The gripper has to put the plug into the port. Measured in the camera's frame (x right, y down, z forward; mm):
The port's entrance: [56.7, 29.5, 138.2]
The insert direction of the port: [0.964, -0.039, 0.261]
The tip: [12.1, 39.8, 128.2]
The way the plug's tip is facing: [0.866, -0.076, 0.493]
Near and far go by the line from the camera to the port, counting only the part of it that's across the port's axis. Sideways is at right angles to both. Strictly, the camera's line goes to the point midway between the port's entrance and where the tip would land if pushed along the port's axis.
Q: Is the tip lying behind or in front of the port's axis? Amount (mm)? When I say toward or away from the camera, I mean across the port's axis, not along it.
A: Behind, 4 mm
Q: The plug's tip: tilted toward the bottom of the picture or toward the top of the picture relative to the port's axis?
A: Up
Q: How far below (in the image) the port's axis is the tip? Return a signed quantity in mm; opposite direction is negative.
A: 8
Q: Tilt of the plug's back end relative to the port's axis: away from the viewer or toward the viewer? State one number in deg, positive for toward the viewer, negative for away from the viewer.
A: 13
